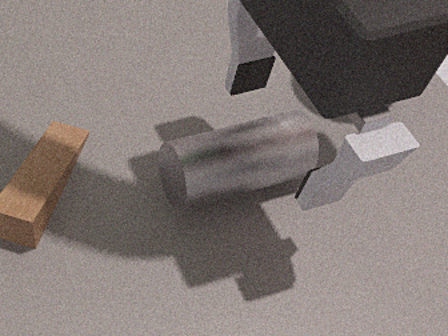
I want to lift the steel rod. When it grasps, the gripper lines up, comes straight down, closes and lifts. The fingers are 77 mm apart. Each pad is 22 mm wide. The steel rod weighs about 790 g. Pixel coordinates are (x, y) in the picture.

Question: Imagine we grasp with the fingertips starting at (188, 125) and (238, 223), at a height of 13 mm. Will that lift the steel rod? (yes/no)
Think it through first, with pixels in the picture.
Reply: Way in: clear.
The fingers overlap it by 26 mm from their tips.
Width at the pads: 39 mm
Once gripped, the pads press on it head-on.
Weight: about 790 g
Center of mass: (236, 160), 13 mm horizontally from the middle of where it's gripped
The pads can hold that.
Answer: yes
